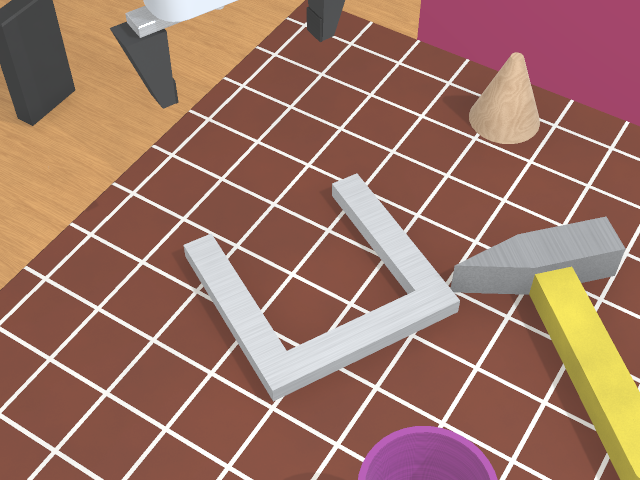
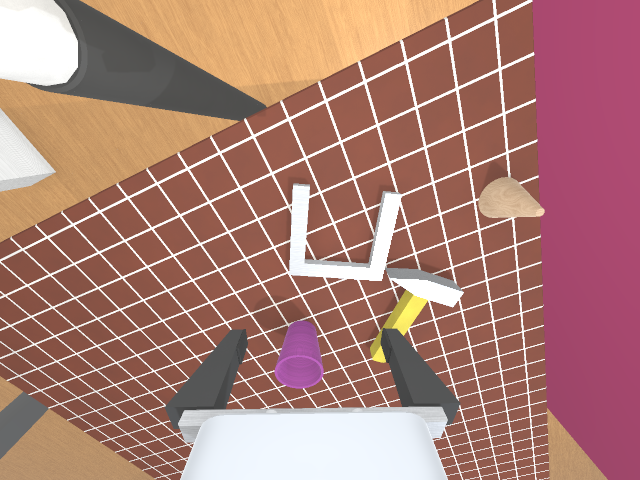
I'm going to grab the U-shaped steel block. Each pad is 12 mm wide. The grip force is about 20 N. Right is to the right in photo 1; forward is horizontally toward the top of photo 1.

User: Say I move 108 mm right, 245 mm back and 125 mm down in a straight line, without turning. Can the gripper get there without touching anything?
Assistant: Yes
